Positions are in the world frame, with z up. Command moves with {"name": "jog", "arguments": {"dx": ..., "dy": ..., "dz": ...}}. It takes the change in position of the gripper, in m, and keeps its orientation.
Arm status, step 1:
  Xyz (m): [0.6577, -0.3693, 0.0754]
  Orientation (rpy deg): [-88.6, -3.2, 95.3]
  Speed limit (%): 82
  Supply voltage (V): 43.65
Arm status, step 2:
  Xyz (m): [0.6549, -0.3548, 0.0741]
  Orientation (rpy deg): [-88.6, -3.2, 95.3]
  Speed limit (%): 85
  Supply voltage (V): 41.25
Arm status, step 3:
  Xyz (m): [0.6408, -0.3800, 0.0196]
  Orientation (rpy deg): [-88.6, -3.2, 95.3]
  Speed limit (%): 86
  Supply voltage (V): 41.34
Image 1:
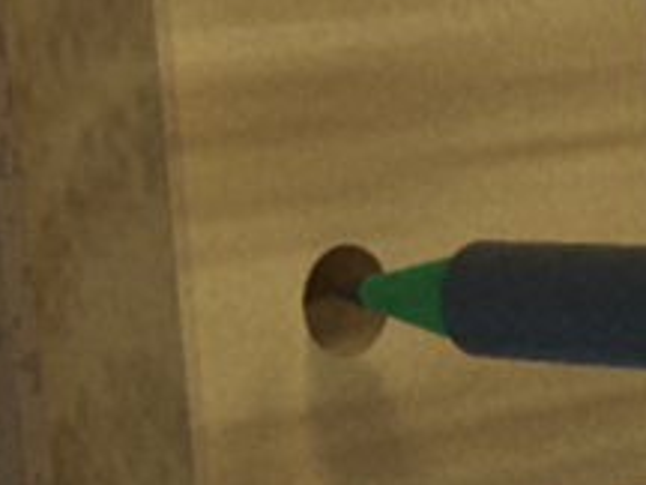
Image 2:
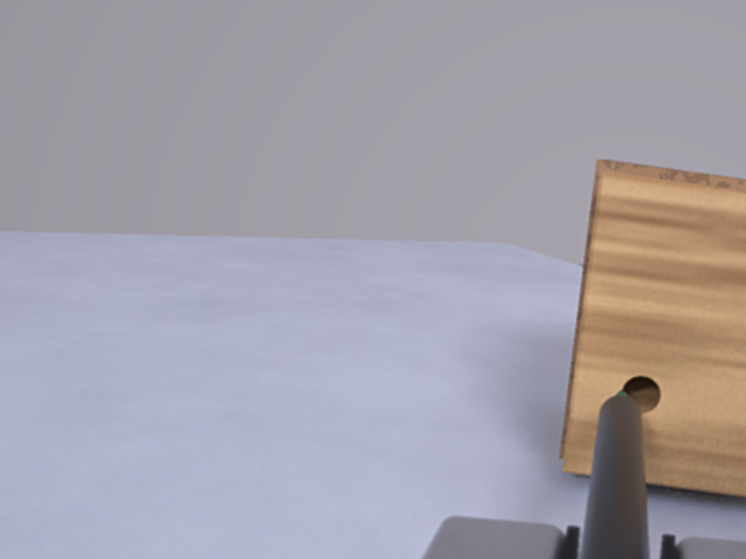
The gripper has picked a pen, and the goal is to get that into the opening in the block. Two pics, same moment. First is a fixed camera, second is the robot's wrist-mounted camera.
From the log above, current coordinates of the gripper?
[0.6408, -0.3800, 0.0196]
